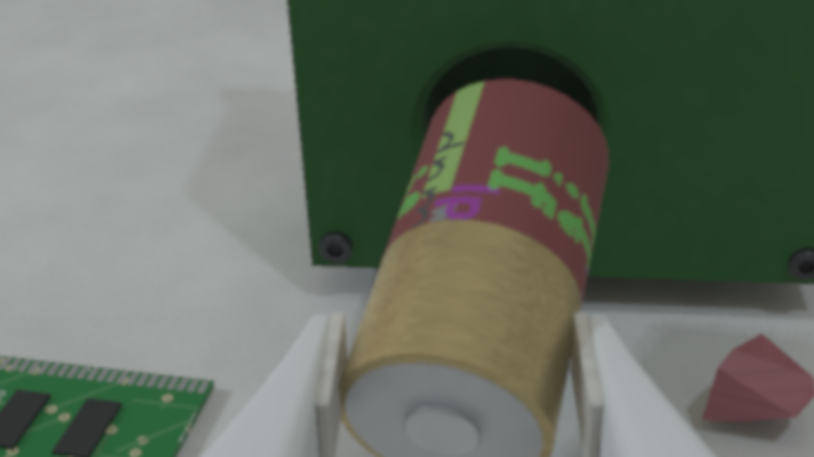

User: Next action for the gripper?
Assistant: Tilt the held battery's rear end 8.0° right and 13.9° toward the camera, pivoting on its tip. Move the held battery 0.002 m left and 0.001 m away from the camera. Then guide it straight in.
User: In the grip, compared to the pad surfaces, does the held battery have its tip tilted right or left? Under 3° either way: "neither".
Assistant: Right
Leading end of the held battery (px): [518, 151]
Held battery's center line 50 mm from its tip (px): [458, 368]
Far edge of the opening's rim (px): [505, 211]
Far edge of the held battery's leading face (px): [516, 215]
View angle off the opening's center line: 27.9°
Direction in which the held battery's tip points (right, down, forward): [0.21, -0.74, 0.64]
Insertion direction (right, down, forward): [0.07, -0.58, 0.81]
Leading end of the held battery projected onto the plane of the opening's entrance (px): [519, 130]
